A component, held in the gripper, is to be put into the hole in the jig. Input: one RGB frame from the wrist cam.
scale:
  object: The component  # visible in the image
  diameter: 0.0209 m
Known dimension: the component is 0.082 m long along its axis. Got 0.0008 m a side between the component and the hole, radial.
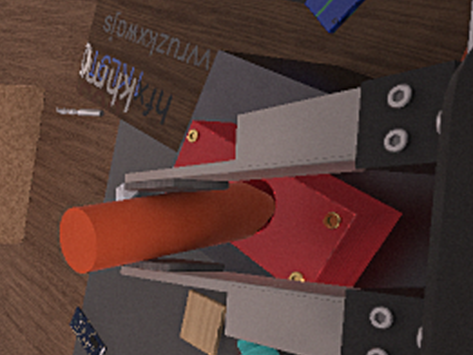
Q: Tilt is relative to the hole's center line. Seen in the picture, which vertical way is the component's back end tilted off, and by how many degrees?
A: Down, 7°

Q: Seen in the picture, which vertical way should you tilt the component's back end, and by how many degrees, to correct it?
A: Up, 7°

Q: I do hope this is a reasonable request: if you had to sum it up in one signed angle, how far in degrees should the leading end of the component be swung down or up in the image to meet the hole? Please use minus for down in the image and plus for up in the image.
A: -7°

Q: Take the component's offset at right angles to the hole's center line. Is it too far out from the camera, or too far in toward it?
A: Too far in toward the camera, 18.0 mm.
